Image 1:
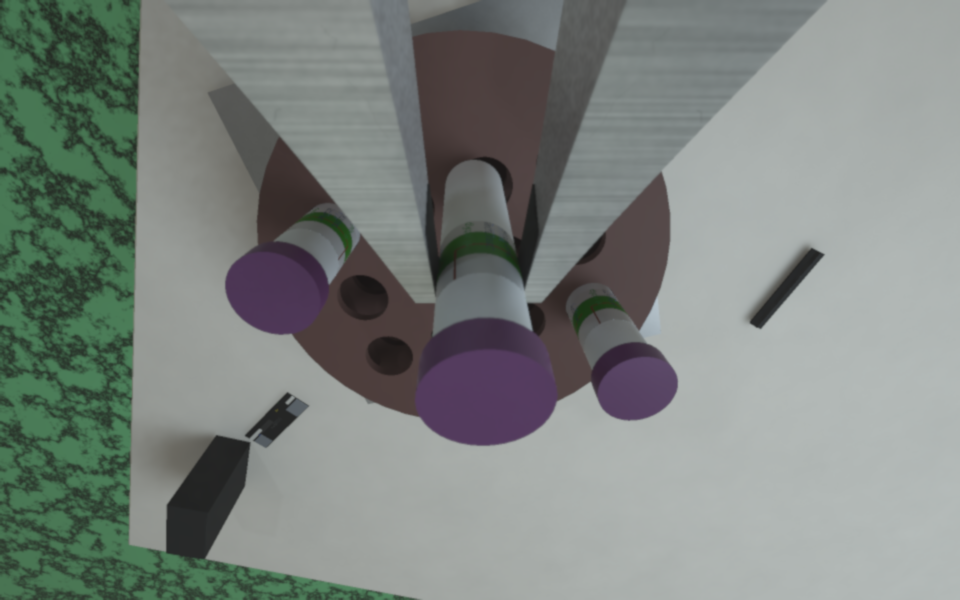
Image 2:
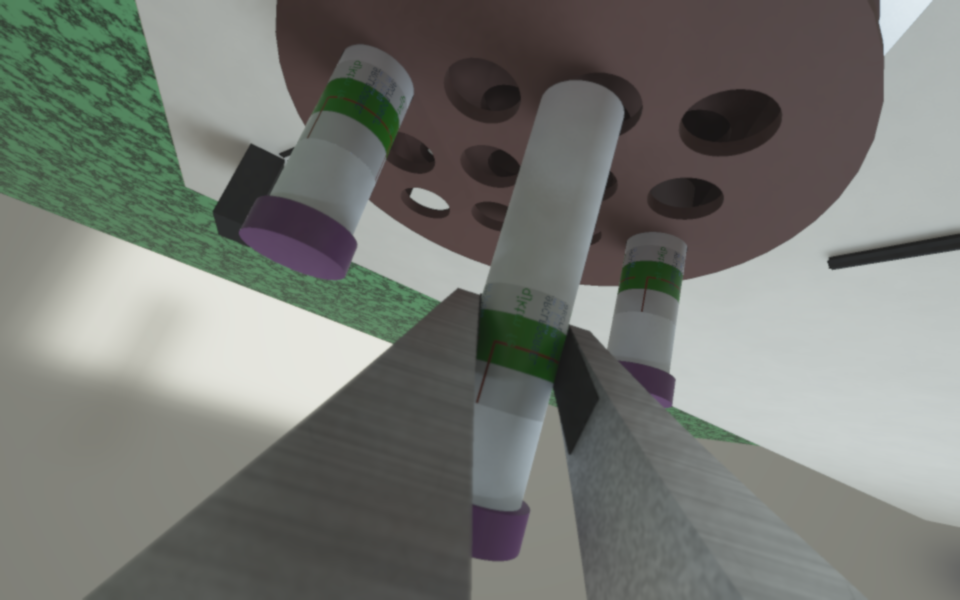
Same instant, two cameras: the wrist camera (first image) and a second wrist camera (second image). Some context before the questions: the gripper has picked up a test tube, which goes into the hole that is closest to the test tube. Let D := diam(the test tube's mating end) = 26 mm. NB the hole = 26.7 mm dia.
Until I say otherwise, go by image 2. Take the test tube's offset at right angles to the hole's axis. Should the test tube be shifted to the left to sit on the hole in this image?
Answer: No
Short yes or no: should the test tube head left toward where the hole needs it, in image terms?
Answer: No
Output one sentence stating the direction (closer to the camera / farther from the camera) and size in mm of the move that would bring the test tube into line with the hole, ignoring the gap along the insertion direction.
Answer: Move it 1 mm farther from the camera.
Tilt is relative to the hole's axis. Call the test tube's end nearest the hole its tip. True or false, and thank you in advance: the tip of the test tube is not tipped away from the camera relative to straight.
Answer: True
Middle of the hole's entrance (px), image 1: [484, 186]
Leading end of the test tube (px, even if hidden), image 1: [473, 187]
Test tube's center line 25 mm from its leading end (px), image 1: [474, 209]
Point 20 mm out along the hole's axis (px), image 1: [486, 196]
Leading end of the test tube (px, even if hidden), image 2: [581, 108]
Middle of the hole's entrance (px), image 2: [598, 108]
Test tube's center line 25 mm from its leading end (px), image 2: [561, 179]
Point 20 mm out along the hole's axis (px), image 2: [585, 159]
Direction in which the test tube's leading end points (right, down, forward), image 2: [0.29, -0.94, 0.17]
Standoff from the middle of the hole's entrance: 2 mm
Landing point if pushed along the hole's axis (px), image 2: [583, 103]
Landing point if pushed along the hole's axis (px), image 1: [473, 186]
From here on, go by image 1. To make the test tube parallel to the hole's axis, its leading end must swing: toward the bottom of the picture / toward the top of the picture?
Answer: Down
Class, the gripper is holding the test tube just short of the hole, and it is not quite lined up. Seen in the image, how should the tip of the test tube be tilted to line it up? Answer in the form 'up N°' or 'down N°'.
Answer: down 9°
